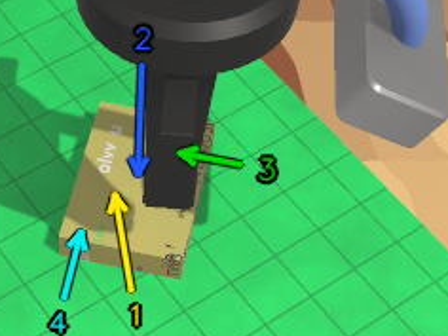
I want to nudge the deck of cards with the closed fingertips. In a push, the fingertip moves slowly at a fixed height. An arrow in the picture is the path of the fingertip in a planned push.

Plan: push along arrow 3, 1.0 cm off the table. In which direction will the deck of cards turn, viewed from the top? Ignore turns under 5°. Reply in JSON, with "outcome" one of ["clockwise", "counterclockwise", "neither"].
{"outcome": "counterclockwise"}
